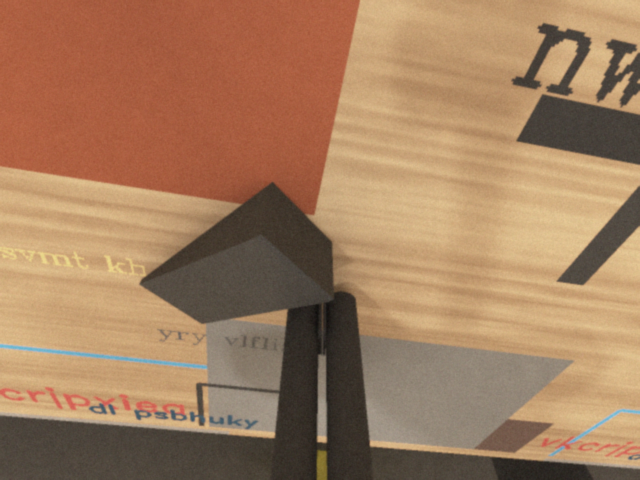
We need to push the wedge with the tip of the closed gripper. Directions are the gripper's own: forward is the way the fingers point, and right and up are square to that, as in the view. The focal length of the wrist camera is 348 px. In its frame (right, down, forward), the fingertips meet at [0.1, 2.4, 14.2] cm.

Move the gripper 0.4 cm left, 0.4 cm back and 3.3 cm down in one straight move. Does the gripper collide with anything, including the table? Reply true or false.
false

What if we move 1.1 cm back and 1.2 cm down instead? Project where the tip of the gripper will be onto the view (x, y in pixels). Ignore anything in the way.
[322, 341]

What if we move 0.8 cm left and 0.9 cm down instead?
[304, 313]
